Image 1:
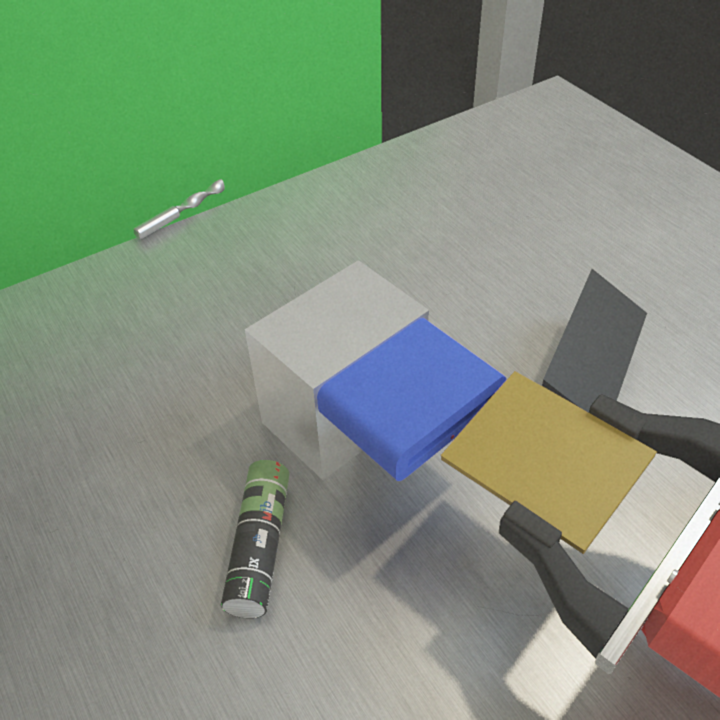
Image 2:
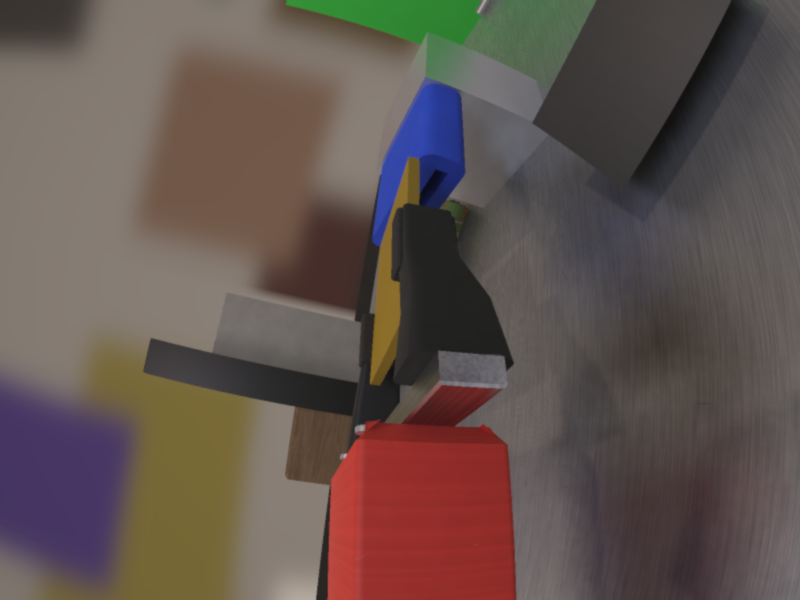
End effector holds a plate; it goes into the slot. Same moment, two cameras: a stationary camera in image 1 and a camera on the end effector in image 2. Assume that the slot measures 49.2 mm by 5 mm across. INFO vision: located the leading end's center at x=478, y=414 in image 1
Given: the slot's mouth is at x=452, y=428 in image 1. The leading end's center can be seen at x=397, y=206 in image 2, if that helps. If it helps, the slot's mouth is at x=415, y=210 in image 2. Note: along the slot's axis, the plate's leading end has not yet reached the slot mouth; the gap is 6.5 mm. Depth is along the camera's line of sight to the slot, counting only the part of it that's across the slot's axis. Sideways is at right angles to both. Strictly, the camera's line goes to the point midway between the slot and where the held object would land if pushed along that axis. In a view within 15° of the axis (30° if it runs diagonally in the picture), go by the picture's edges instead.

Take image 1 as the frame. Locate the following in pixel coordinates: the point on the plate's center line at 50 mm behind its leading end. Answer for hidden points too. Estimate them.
x=593, y=484
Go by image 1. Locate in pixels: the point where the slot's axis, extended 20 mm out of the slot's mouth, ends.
x=491, y=459
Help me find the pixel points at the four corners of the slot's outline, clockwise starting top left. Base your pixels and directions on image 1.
x=408, y=460, x=495, y=392, x=494, y=400, x=408, y=467
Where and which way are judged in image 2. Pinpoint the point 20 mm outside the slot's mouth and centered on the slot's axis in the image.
x=413, y=251
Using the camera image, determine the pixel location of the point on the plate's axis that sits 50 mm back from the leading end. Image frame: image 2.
x=391, y=322
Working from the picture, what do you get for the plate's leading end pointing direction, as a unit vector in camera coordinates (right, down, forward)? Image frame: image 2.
[0.03, -0.84, 0.55]
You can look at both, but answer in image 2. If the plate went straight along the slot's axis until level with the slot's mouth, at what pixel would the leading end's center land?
x=398, y=193
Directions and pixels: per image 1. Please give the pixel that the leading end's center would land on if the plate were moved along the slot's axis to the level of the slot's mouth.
x=466, y=404
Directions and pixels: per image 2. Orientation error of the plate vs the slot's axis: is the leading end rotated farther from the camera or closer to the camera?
farther
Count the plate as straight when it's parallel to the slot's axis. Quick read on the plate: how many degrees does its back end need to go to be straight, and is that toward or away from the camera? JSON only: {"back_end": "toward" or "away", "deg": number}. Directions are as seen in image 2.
{"back_end": "away", "deg": 6}
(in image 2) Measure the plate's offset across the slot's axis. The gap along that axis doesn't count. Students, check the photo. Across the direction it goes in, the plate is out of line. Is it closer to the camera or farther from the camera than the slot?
Closer
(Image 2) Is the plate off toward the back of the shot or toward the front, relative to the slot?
Toward the front
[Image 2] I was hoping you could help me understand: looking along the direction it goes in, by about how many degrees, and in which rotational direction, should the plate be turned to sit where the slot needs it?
8° clockwise
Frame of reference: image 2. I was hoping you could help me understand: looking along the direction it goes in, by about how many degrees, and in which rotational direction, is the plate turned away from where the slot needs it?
8° counterclockwise
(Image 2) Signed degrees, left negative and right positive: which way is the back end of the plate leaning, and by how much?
+2°
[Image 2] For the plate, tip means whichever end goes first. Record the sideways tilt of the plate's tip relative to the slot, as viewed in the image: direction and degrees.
Left, 2°
